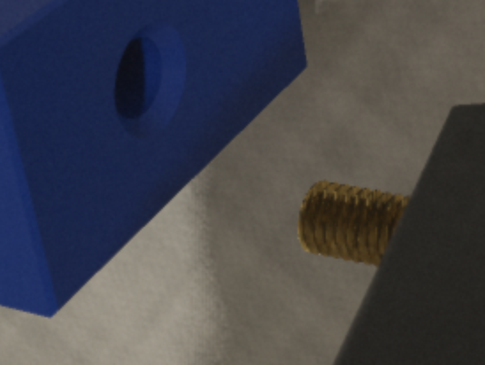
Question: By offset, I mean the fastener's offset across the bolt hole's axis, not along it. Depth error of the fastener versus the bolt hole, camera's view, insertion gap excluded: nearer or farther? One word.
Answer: farther

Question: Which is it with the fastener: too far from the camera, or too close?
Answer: Too far from the camera, 8 mm.

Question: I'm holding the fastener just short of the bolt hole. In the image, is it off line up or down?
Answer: down

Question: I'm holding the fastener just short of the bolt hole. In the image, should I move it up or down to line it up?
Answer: up
